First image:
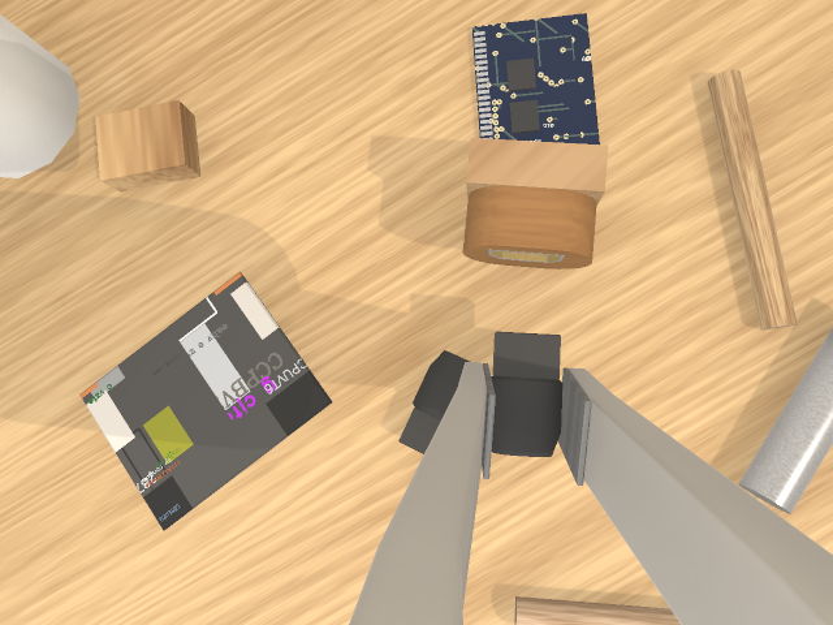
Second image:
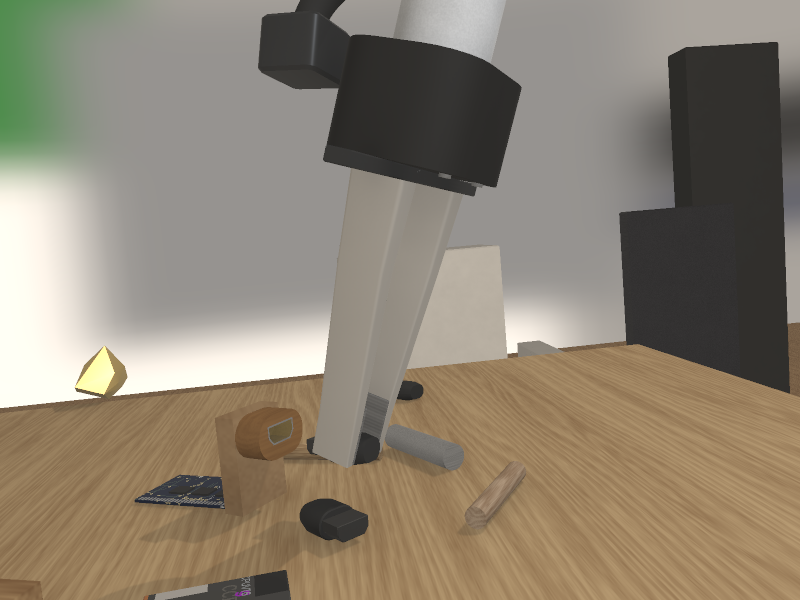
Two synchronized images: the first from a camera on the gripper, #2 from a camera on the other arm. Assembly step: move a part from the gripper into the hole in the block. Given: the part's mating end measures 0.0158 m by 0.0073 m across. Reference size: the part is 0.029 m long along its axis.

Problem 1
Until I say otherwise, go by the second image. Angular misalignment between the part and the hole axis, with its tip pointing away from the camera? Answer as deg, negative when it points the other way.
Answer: -3.3
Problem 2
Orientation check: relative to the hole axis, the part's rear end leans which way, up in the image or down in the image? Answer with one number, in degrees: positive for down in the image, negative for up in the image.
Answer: 1.1
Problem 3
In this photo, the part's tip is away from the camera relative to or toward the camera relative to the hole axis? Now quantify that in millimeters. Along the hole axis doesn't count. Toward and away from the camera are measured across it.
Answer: 3.6 mm away
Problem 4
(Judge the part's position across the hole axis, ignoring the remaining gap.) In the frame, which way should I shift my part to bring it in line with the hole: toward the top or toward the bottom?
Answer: top
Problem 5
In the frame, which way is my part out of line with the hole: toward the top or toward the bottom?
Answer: bottom
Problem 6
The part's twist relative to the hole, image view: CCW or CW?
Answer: CW
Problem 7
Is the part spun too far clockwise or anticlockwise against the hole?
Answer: clockwise
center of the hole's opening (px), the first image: (525, 256)
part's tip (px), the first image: (526, 333)
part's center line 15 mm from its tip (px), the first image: (524, 394)
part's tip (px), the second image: (316, 443)
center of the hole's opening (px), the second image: (281, 431)
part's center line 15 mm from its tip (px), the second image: (344, 446)
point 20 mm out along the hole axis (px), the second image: (315, 434)
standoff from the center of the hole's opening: 18.5 mm
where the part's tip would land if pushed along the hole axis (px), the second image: (285, 440)
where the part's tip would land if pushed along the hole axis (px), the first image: (532, 261)
